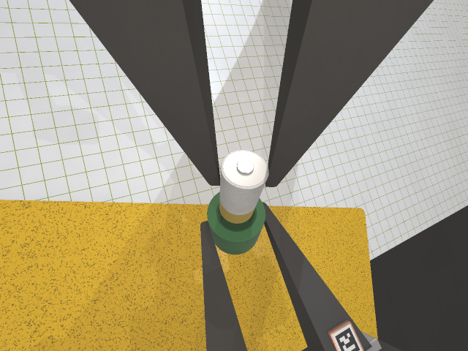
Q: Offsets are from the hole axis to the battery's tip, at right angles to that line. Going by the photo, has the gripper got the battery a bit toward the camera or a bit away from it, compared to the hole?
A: A bit away from the camera, 2.3 mm.
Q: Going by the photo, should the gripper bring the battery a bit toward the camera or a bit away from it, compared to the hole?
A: A bit toward the camera, 2.3 mm.
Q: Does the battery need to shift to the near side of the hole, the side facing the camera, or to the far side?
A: near
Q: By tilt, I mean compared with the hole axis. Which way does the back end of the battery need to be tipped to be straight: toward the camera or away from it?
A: The back end needs to be tipped away from the camera.
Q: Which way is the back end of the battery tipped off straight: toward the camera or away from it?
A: The back end is tipped toward the camera.
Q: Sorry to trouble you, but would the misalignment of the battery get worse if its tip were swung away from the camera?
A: Yes
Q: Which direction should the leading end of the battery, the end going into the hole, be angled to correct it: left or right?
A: right
